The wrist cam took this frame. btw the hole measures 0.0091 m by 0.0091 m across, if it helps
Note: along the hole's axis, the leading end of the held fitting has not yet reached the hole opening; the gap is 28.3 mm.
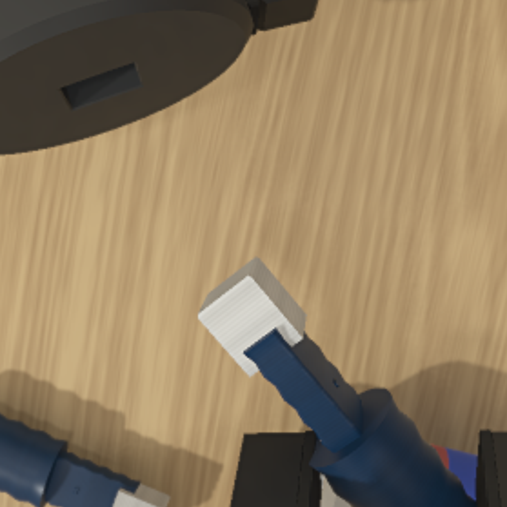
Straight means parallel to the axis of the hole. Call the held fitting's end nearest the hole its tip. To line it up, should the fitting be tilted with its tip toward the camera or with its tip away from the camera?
Tilt it 14° with its tip away from the camera.
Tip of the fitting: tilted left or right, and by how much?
Left by 22°
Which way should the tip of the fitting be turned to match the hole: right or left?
Right
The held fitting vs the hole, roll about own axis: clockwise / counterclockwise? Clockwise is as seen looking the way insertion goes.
Counterclockwise
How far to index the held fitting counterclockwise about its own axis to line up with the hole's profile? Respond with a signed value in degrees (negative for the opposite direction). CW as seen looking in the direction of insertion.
-18
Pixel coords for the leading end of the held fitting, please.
x=227, y=284
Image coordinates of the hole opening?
x=102, y=87
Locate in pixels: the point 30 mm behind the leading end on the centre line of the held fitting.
x=379, y=462
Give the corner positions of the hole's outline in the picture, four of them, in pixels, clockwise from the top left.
x=59, y=89, x=134, y=63, x=141, y=86, x=73, y=110
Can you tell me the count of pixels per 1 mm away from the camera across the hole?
2.7
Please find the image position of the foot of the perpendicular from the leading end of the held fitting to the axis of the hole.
x=171, y=304
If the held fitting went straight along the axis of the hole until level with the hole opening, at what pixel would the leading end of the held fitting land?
x=157, y=68
